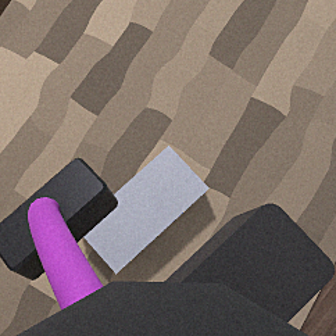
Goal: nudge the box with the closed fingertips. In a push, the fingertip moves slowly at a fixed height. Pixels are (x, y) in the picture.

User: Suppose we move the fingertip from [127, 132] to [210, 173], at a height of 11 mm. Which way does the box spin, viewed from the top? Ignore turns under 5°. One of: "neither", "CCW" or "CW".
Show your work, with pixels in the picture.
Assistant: In the picture, it goes mostly right.
The center of mass is at [143, 209].
The push's line passes above the center of mass.
Pushing right, above the center of mass, turns it clockwise.
Answer: CW
